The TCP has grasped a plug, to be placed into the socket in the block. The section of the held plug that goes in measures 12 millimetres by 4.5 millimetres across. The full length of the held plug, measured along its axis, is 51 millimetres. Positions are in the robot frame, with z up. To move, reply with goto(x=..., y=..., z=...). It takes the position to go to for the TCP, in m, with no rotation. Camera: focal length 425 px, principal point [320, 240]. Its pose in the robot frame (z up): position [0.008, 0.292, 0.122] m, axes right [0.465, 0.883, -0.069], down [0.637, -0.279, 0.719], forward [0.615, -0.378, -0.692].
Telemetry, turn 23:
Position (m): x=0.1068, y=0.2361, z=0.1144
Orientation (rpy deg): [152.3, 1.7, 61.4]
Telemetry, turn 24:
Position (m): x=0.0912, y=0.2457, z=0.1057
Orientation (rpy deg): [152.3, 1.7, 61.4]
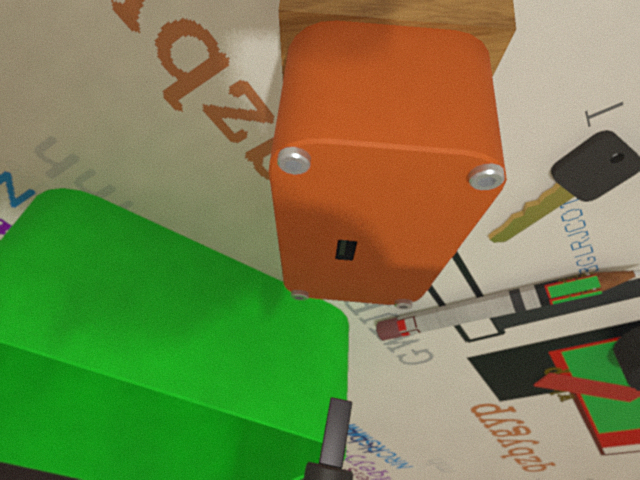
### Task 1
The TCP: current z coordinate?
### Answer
0.1057
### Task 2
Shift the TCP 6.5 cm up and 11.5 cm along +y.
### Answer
goto(x=0.0912, y=0.3607, z=0.1707)
